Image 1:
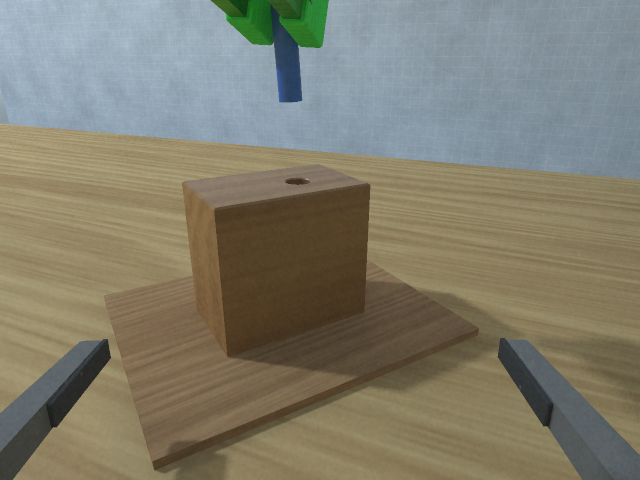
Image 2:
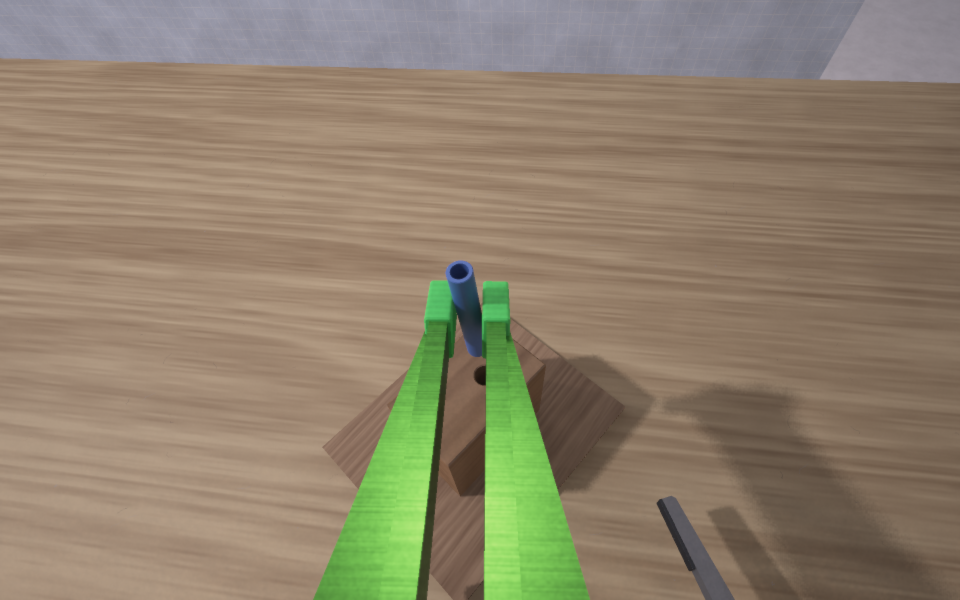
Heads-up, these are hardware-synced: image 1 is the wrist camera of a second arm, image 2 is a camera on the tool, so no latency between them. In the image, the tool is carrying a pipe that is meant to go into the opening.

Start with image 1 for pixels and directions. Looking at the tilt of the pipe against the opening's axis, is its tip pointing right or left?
Right
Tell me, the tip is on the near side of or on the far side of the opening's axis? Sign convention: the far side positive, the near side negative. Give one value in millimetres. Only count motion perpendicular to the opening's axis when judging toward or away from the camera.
-1
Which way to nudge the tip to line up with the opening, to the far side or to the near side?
Far side
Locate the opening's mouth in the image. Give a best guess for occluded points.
[298, 181]
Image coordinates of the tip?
[290, 101]
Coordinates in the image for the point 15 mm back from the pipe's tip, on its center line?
[286, 50]
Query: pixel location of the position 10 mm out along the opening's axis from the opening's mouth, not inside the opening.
[297, 152]
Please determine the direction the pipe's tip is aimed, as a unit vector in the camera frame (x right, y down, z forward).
[0.06, 0.92, 0.40]
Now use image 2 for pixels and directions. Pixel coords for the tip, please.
[477, 347]
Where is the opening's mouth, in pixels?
[485, 375]
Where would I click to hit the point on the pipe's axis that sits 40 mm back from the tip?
[462, 285]
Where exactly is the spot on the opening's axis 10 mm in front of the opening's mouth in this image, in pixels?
[484, 364]
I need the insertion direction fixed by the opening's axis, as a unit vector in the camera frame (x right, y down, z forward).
[0.05, 0.55, 0.83]
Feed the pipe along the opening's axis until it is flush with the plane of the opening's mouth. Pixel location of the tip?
[481, 378]
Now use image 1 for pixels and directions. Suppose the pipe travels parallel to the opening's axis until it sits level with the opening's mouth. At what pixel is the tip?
[292, 181]
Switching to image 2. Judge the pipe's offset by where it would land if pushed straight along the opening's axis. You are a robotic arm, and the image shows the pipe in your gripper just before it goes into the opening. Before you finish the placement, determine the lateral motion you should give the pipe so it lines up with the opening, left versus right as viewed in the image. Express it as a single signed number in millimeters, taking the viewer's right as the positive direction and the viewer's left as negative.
+2 mm
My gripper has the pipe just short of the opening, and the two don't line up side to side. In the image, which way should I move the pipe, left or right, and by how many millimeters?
Right, 2 mm
